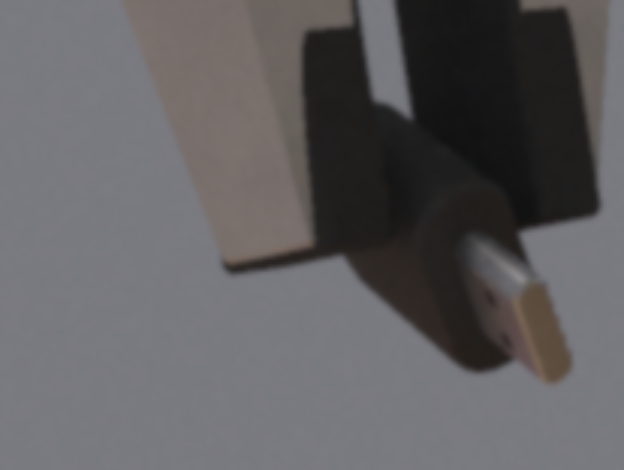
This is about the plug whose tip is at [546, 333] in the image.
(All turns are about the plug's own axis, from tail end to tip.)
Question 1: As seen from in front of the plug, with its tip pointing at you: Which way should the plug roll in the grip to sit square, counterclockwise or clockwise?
clockwise
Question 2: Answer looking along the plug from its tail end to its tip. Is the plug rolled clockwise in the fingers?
yes
